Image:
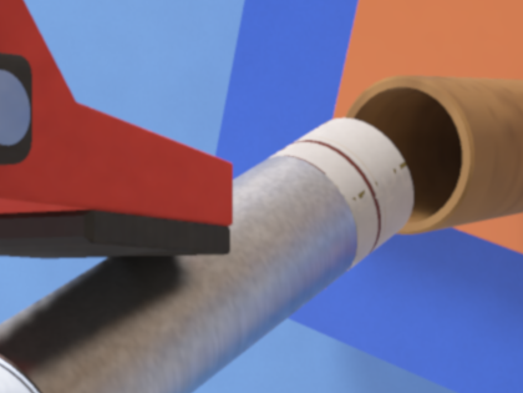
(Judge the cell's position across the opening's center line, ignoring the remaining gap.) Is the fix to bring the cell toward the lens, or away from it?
Away from the lens, 1 mm.

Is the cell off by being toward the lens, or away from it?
Toward the lens, 1 mm.

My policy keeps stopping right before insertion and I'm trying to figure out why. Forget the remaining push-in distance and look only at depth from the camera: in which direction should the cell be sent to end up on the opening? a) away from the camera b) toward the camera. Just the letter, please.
a

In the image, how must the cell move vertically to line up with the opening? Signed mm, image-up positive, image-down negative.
+2 mm

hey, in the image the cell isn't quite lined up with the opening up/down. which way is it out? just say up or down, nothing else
down

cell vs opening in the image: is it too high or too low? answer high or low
low

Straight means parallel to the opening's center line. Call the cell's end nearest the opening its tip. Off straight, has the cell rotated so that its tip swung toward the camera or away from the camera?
Toward the camera

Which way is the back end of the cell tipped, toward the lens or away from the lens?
Away from the lens

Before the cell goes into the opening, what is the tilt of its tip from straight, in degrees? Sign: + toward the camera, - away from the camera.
+8°

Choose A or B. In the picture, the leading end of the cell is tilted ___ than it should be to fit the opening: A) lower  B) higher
B

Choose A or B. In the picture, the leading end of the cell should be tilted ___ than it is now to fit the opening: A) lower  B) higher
A

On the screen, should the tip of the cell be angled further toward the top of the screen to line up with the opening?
No
